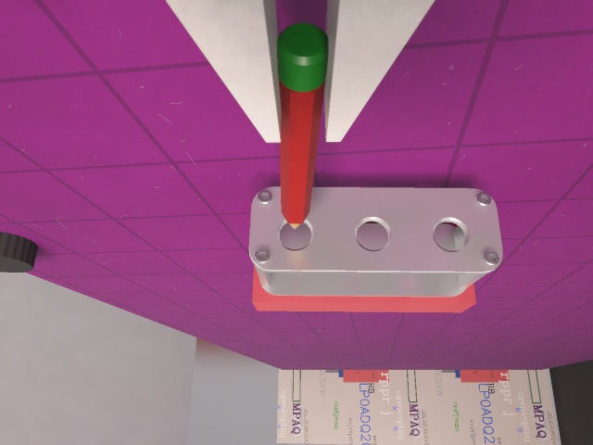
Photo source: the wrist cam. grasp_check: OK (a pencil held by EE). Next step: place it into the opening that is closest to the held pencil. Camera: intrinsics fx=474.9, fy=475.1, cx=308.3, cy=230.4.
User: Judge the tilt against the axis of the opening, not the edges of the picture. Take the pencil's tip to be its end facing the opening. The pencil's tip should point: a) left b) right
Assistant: b
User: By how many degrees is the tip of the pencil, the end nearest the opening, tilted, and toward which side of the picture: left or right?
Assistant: 2° to the left
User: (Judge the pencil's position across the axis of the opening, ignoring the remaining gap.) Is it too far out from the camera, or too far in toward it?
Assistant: Too far in toward the camera, 0.7 mm.
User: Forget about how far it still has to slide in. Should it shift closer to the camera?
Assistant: No
